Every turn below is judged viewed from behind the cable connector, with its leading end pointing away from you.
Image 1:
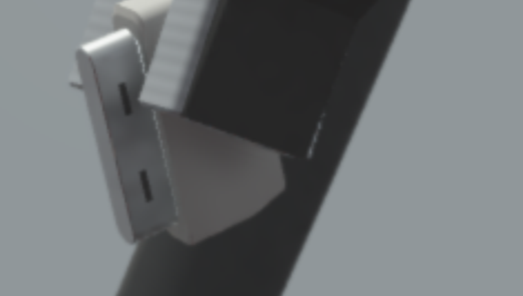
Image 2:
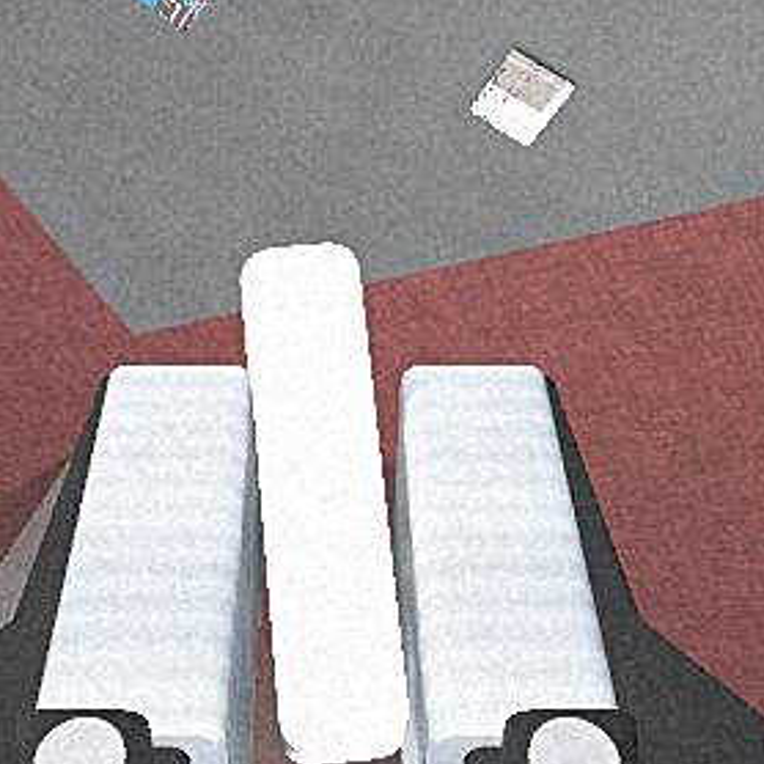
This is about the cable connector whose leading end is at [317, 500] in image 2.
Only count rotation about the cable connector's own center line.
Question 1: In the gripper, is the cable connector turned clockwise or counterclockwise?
counterclockwise
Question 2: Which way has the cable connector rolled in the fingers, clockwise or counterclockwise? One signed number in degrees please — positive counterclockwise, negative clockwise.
6
